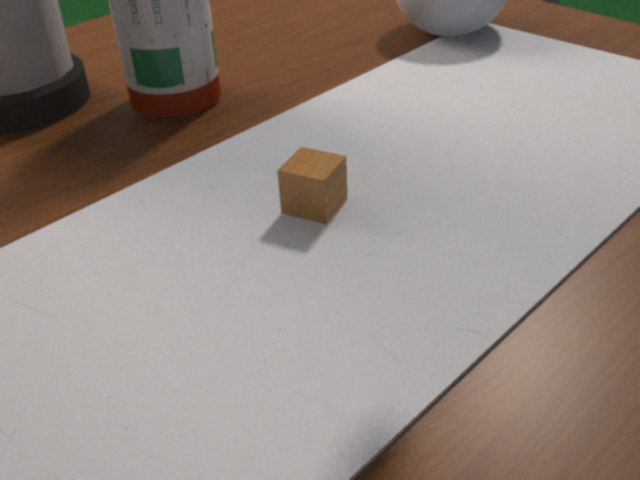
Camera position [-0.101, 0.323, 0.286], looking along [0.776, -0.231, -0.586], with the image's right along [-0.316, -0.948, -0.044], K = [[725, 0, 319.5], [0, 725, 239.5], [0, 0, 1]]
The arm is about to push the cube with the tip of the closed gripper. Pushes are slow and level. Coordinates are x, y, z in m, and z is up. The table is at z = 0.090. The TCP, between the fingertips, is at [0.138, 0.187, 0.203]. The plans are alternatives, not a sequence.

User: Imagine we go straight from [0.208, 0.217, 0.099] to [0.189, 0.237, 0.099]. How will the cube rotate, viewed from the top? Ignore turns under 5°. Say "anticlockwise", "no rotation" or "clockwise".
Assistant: no rotation

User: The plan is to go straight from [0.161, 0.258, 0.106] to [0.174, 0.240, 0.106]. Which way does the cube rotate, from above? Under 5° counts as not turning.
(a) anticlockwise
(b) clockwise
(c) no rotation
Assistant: a

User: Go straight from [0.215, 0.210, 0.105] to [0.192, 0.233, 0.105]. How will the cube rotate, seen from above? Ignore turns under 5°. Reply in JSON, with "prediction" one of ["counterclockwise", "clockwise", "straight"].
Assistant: {"prediction": "straight"}

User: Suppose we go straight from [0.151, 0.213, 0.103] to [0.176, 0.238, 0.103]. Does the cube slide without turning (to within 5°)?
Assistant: No.

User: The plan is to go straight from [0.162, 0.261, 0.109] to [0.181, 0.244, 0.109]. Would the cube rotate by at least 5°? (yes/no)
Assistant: no
